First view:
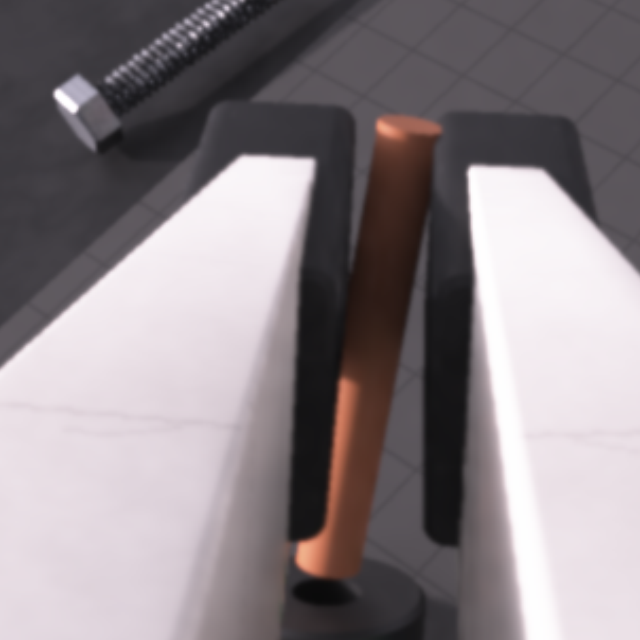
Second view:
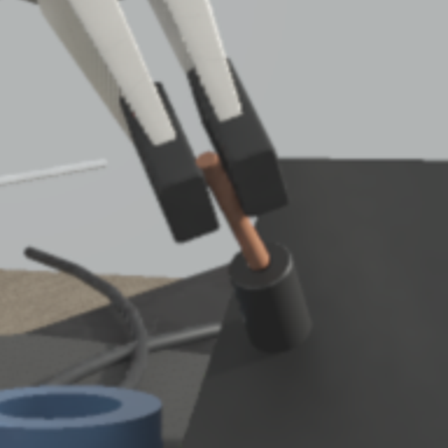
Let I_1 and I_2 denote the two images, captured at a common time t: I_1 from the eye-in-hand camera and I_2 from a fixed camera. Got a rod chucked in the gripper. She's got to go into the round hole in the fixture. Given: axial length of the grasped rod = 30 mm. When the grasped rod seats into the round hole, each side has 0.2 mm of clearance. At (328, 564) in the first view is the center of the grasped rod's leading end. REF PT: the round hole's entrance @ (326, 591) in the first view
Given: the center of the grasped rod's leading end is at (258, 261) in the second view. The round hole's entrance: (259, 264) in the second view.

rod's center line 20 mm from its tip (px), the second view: (224, 194)
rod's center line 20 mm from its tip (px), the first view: (382, 278)
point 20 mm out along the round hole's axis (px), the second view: (237, 192)
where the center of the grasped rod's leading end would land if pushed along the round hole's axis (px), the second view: (260, 266)
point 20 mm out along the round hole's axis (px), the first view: (340, 300)

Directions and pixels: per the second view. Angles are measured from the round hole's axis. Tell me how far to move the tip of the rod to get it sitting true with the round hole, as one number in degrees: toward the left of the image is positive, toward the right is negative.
7°

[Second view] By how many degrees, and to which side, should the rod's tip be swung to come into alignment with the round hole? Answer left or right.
7 degrees, left
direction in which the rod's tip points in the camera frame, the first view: [-0.19, 0.97, 0.16]
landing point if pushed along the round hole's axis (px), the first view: (327, 586)
